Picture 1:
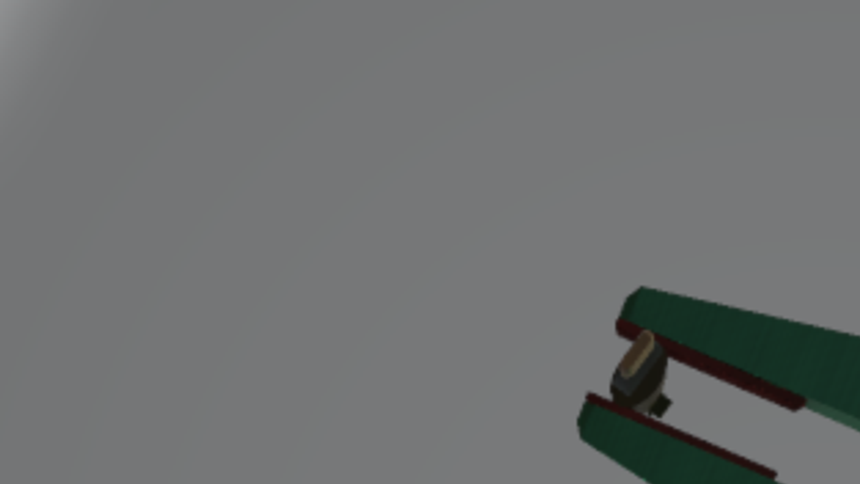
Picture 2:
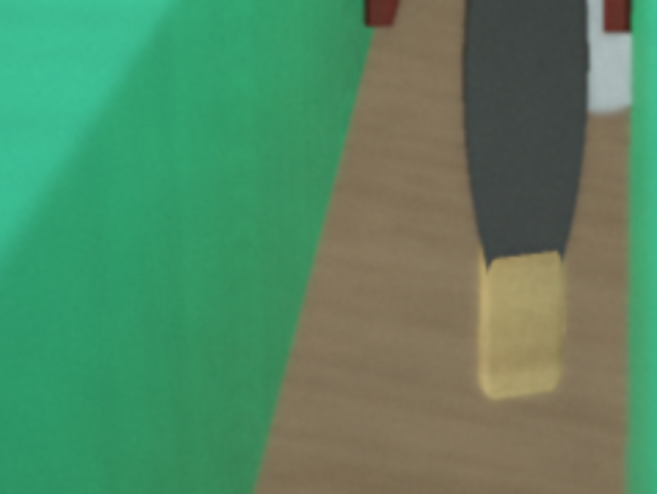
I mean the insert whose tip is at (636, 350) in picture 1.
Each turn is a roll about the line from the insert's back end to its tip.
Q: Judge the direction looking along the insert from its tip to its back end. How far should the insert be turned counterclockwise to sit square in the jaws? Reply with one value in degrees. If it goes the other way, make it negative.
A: 14.6
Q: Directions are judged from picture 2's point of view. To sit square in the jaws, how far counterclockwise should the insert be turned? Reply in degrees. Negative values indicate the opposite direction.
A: -14.6
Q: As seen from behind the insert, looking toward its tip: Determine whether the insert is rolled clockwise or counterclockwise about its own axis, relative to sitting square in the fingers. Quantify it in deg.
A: counterclockwise, 14.6°
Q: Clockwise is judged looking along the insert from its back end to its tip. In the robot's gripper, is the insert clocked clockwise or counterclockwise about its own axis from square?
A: counterclockwise
